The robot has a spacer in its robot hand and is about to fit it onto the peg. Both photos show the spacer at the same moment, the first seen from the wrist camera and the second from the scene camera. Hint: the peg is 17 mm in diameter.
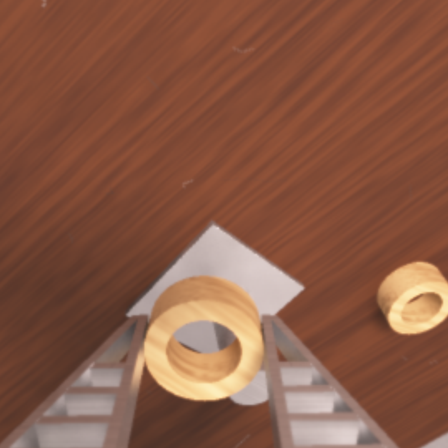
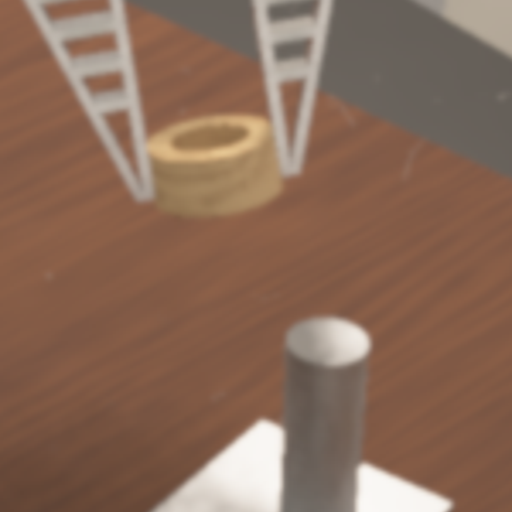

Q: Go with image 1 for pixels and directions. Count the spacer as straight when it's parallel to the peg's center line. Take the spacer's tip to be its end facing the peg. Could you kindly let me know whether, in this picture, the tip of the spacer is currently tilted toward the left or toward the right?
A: The tip is tilted toward the right.
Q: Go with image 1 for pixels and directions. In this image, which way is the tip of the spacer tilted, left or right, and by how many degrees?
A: Right, 6 degrees
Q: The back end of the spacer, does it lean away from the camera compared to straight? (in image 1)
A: No
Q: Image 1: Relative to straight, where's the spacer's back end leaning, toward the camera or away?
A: It's leaning toward the camera.
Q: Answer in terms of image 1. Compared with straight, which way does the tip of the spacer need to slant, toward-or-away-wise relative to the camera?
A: Toward the camera
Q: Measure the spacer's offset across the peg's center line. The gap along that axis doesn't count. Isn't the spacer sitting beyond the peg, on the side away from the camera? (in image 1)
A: No
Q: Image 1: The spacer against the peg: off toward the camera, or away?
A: toward the camera
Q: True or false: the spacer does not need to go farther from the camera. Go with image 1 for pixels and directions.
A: False
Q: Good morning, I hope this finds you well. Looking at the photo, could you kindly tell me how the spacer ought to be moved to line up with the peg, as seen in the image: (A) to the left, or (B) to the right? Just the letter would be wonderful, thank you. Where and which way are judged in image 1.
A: B
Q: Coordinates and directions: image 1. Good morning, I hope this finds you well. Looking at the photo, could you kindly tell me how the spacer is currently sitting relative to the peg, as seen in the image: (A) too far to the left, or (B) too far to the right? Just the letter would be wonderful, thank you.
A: A
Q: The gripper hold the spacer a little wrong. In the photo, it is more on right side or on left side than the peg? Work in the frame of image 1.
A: Left side
